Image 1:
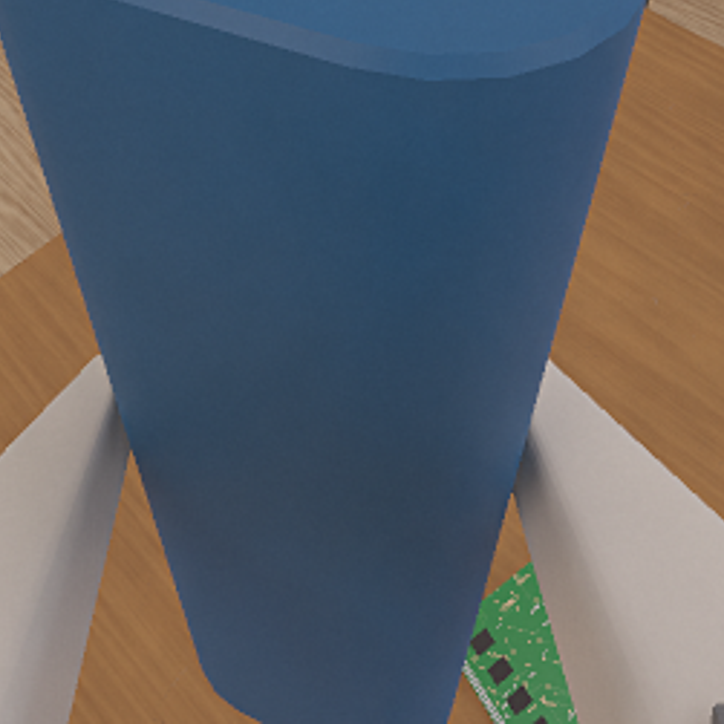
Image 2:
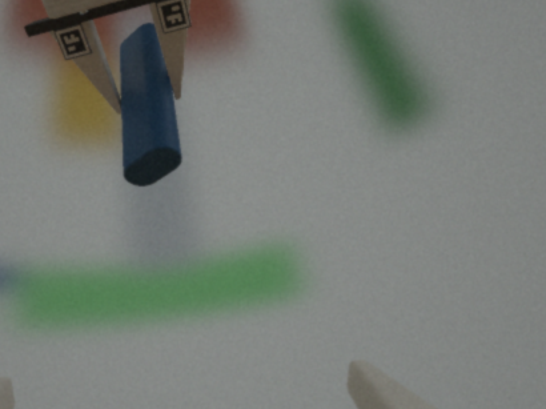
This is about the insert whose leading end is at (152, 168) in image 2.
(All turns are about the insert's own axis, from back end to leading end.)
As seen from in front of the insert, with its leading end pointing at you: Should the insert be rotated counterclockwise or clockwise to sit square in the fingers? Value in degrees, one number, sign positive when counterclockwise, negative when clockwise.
-26
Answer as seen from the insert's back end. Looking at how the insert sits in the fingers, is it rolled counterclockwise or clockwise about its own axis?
Clockwise
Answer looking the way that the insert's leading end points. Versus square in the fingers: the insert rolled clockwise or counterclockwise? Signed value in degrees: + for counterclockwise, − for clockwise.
-26
